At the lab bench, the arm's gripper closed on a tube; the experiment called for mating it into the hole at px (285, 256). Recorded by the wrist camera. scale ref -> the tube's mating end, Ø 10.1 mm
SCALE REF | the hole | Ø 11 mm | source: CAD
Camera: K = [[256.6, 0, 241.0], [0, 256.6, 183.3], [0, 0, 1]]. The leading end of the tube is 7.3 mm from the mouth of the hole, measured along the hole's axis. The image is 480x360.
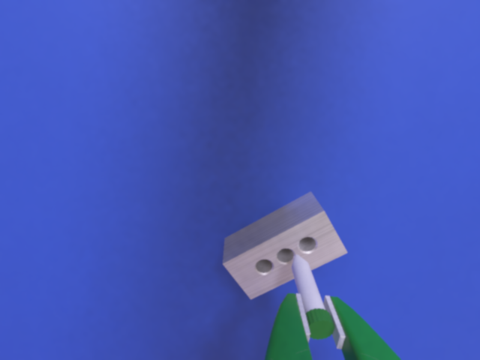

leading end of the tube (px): [296, 256]
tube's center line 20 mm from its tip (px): [304, 281]
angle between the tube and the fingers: 6°
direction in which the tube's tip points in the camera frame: [-0.02, -0.41, 0.91]
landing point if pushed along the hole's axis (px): [294, 249]

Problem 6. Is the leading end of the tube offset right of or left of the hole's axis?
right

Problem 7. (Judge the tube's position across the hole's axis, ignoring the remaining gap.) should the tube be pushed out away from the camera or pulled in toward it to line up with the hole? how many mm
pushed out away from the camera, 4 mm

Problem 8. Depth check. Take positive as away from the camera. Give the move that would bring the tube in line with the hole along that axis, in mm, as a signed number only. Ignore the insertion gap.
+4
